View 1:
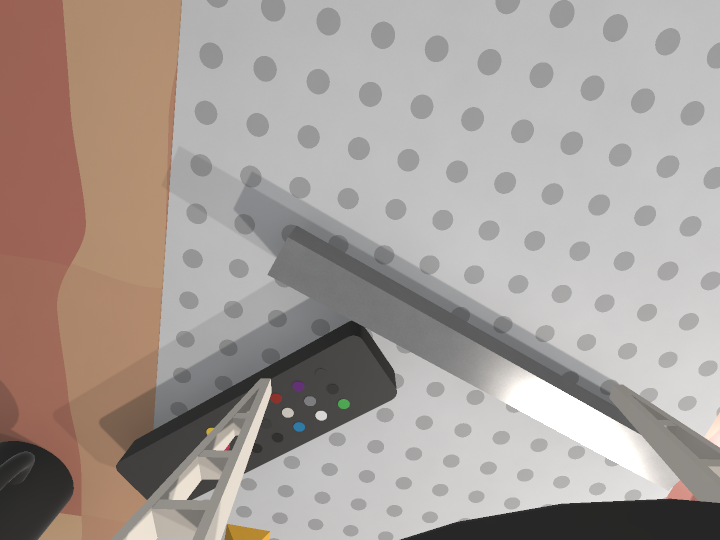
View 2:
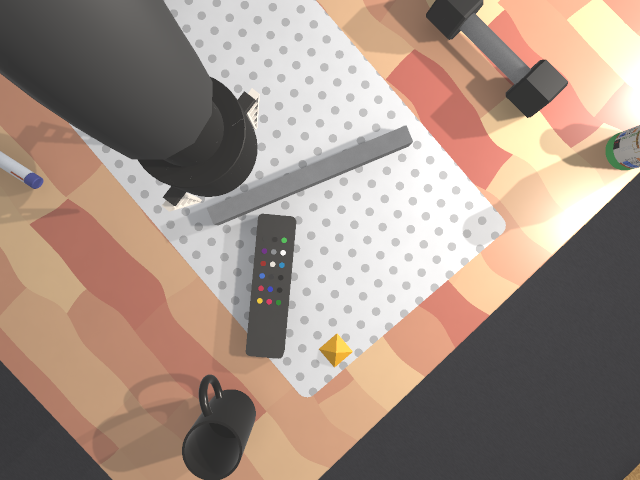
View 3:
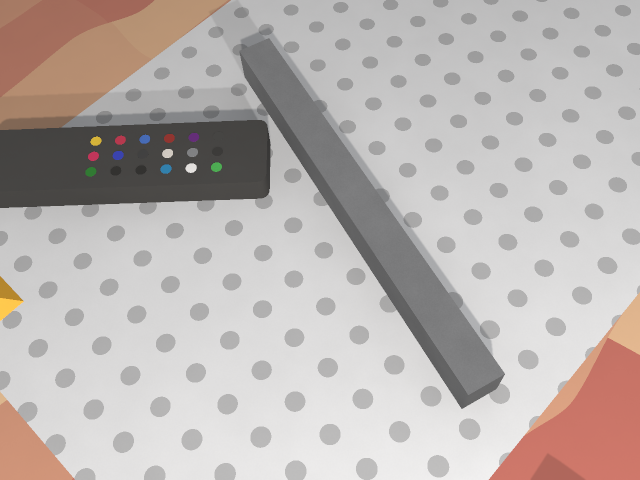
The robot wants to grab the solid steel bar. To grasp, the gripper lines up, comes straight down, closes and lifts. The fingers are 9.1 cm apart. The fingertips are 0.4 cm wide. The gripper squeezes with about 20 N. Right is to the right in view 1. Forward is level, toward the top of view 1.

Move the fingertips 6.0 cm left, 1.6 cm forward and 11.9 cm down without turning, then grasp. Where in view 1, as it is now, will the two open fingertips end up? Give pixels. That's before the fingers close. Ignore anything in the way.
[207, 227] and [376, 229]

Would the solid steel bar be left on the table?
Yes

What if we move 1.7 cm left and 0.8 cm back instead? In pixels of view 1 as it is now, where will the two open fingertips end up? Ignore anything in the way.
[212, 410] and [543, 416]

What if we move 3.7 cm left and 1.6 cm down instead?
[162, 354] and [459, 358]

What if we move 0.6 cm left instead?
[248, 385] and [587, 391]

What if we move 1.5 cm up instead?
[256, 423] and [649, 430]

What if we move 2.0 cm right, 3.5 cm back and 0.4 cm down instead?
[346, 474] and [644, 480]

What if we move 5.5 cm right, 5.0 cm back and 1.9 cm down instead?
[448, 474] and [707, 479]
